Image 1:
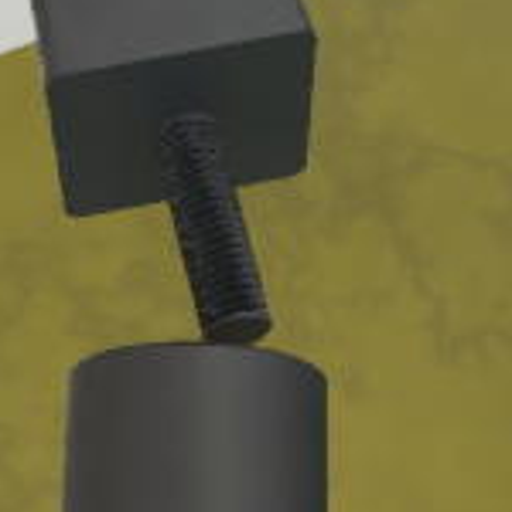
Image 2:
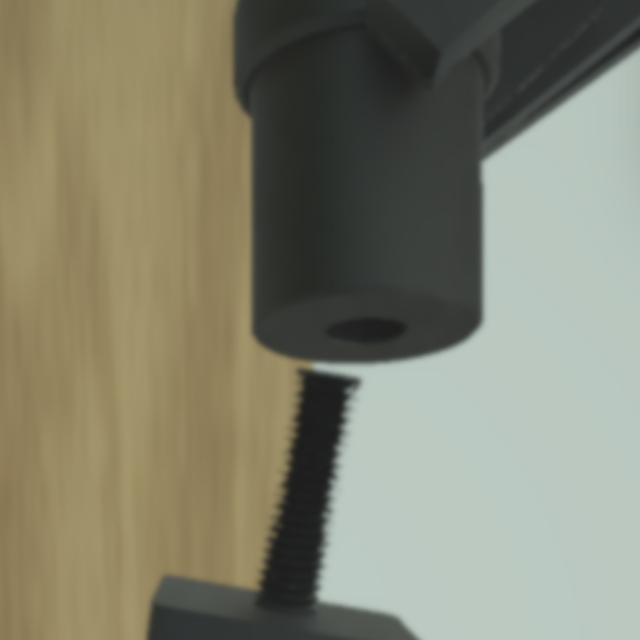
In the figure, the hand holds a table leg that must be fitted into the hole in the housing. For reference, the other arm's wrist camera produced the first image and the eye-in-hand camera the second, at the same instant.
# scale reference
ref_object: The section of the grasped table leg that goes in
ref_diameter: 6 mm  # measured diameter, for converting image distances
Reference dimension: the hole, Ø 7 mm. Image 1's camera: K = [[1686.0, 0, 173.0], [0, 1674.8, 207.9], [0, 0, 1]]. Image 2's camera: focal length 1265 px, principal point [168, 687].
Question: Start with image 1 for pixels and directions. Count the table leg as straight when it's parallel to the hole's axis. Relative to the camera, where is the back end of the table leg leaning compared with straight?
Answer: Away from the camera
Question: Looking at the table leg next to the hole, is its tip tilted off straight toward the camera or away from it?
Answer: Its tip is tilted off toward the camera.
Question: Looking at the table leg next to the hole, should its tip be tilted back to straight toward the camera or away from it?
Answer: Its tip should be tilted back away from the camera.
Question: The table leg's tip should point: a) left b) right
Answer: a
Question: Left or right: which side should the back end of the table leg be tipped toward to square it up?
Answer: Right
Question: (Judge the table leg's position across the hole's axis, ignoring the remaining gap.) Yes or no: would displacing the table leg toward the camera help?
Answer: Yes
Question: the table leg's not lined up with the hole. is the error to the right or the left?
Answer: to the right
